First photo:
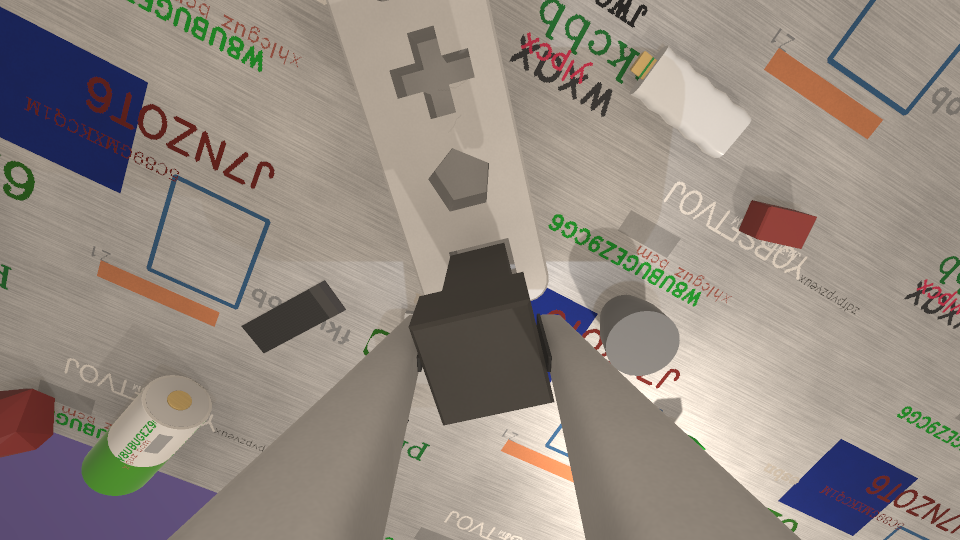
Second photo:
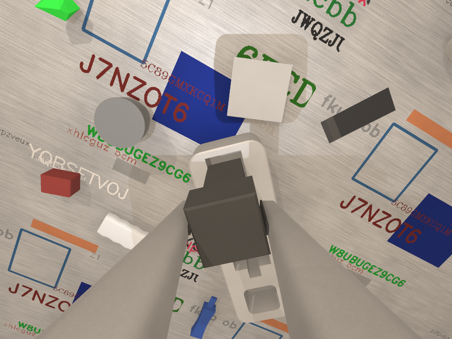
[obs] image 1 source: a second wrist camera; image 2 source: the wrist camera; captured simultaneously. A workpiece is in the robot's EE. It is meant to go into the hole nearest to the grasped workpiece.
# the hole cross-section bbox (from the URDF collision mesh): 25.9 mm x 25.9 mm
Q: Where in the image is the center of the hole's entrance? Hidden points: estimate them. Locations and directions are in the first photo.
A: [485, 273]
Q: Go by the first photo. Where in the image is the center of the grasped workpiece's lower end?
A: [484, 274]
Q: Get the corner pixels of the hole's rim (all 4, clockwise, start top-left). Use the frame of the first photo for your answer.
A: [448, 252], [508, 237], [521, 293], [464, 306]
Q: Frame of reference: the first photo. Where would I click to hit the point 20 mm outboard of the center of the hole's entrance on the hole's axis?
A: [486, 290]
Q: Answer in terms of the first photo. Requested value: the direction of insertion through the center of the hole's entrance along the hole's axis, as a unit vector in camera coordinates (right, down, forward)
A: [0.00, -0.35, 0.94]
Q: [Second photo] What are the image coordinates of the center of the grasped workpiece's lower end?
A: [228, 176]
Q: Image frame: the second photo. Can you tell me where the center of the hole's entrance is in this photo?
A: [227, 171]
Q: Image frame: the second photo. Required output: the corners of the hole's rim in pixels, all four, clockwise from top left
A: [204, 159], [240, 150], [249, 183], [214, 192]
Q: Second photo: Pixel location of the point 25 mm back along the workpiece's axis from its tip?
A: [228, 191]
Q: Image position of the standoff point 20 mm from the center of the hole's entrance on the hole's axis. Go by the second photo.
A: [227, 181]
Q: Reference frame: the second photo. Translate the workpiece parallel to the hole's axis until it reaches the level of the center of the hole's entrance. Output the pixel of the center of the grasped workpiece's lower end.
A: [228, 173]
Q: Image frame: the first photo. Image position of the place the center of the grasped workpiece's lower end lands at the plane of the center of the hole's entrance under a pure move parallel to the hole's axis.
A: [484, 269]
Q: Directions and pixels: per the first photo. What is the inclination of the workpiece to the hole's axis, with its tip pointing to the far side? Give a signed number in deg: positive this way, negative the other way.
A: 0.0
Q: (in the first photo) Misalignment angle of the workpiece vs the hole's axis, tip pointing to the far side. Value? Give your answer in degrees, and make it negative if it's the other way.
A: 0.0
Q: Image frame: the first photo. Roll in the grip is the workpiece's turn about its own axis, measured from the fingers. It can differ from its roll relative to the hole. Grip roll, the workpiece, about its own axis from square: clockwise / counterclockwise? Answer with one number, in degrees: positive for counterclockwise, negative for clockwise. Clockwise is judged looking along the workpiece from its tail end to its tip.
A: 14.3
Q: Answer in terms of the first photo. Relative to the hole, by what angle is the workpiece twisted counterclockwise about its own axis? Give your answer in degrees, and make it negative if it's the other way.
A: 0.0
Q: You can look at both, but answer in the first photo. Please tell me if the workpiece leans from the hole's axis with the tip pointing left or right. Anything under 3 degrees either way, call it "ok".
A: ok
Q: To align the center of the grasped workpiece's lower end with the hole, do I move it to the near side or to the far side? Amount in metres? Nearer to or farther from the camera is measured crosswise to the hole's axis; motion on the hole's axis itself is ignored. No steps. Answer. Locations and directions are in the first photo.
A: 0.0017 m to the far side
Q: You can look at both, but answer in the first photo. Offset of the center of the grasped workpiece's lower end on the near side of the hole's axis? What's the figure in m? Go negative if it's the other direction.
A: 0.0017
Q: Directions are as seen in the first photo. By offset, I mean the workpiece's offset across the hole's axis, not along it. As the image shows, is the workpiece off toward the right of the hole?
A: No
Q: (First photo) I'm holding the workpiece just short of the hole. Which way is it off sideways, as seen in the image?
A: Left.
